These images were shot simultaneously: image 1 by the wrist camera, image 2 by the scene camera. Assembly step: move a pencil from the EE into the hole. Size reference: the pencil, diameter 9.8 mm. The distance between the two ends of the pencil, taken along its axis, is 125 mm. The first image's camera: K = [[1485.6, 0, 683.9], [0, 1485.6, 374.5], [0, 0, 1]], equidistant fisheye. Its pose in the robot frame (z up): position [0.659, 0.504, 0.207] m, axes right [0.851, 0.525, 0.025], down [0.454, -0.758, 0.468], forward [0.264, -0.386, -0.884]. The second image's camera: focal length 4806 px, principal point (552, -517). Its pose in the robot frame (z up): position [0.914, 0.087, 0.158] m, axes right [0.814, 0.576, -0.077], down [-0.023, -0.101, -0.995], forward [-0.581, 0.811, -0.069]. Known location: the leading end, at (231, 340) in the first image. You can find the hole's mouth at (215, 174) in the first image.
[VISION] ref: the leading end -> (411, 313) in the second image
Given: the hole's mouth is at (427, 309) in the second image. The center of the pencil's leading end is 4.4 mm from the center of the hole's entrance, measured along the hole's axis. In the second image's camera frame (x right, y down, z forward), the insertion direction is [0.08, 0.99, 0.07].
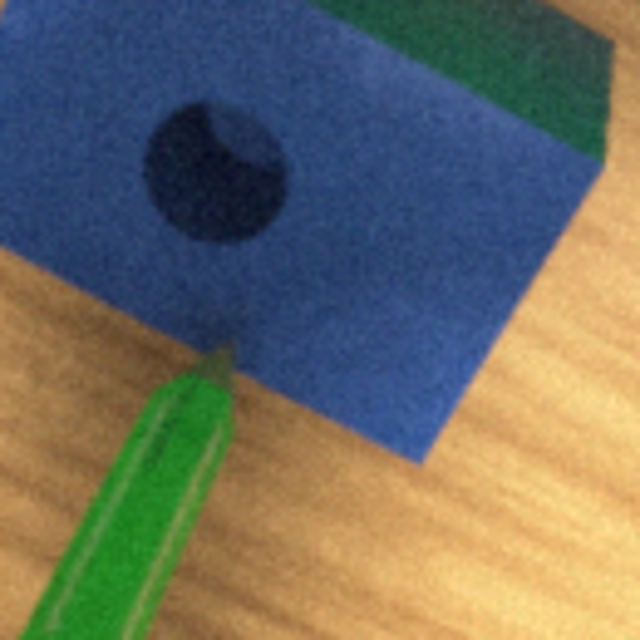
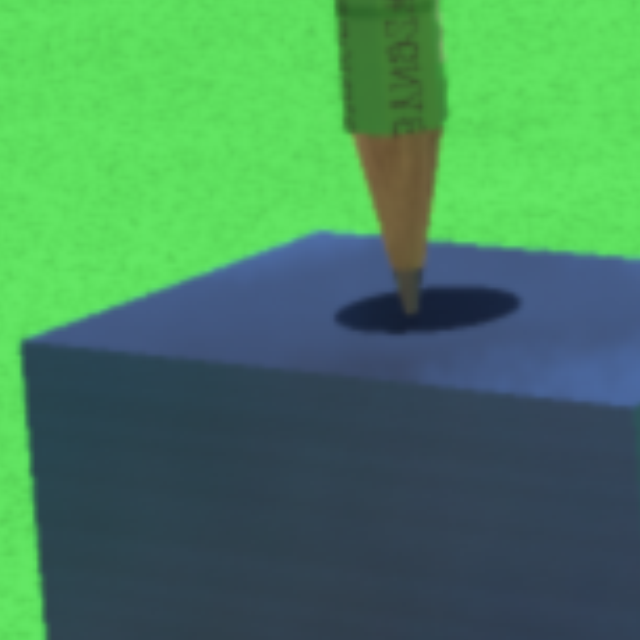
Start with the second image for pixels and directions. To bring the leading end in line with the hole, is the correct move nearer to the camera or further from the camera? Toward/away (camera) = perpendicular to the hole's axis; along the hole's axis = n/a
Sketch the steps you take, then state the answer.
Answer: The second image: leading end at (411, 313), hole at (427, 309)
The first image: leading end at (231, 340), hole at (215, 174)
Let g be the gap along the axis, d the offset away from the second image's camera, and s the offset to the right in the second image
s ≈ -1.5 mm
In the second image it looks -0.2 mm out along the axis: 0.97 g + 0.23 d = -0.2
In the first image it looks 13.0 mm across the axis (right is positive): -0.74 d + 0.67 s = 13.0
Solving: g = 4.3 mm, d = -18.9 mm
=> Further
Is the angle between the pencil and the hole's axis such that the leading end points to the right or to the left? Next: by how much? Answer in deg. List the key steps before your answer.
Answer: Leading end at (411, 313)
20 mm back along its center line: (394, 89)
If it were straight, that would be at (393, 89)
The difference has a component of 1.1 px to the right
At about 11.4 px/mm, that's 1.1 / 11.4 = 0.1 mm
Its rear end leans asin(0.1 / 20) = 0° that way
=> 0°
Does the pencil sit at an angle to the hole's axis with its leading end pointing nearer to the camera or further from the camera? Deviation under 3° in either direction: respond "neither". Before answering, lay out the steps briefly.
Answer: If it were straight, the pencil would be seen about 76° from end-on
It's seen about 76° from end-on
Its rear end leans 76 - 76 = 0°
=> neither
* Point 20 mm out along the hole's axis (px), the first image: (164, 243)
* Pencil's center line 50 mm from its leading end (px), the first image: (102, 598)
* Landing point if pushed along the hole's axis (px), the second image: (415, 361)
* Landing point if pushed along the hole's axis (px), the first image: (240, 324)
